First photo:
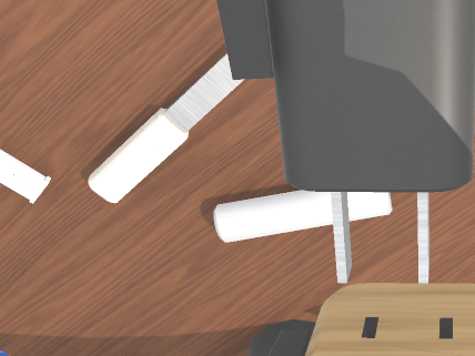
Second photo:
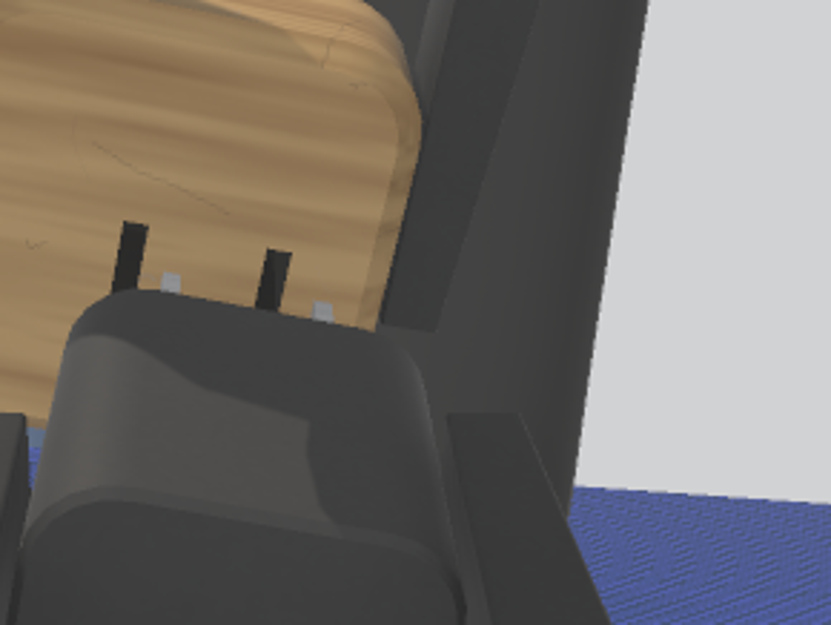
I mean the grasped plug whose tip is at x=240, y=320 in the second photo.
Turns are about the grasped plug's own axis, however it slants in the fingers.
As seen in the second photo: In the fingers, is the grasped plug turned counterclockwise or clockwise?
Clockwise
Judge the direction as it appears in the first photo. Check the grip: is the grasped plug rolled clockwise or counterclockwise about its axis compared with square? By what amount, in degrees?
11 degrees clockwise
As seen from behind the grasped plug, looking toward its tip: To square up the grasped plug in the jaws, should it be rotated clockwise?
No
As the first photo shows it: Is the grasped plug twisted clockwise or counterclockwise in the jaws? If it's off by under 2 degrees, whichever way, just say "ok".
Clockwise
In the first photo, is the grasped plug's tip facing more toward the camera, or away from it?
Away
